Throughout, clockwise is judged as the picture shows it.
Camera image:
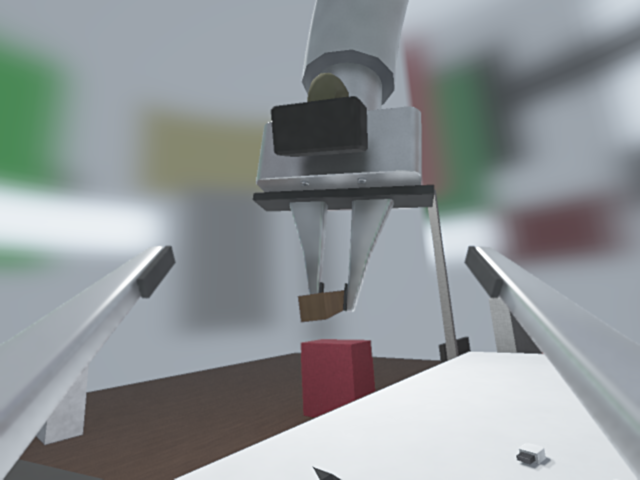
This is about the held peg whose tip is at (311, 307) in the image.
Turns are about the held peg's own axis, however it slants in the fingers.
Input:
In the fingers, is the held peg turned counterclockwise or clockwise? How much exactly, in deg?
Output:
10 degrees counterclockwise
